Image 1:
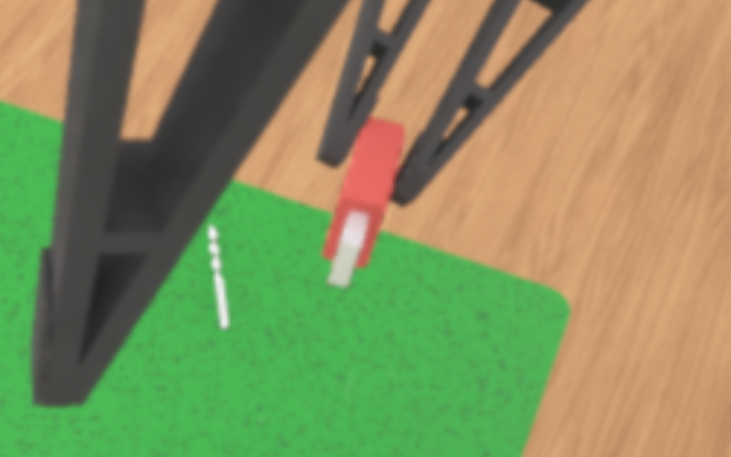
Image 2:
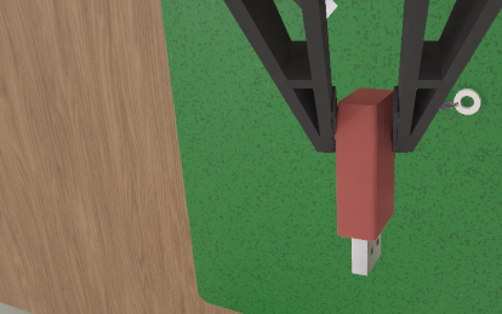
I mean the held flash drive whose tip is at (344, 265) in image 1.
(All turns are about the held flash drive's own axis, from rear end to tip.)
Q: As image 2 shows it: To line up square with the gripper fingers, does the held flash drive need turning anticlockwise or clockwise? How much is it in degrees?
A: anticlockwise, 17.9°
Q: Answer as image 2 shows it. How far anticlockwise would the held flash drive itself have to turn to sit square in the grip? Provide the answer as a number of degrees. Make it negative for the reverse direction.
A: 17.9
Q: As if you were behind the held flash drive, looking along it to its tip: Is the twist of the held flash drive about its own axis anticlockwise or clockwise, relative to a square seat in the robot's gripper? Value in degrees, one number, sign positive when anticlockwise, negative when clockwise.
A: -17.9
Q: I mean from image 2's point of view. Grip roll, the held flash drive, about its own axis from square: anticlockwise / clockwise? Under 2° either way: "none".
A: clockwise
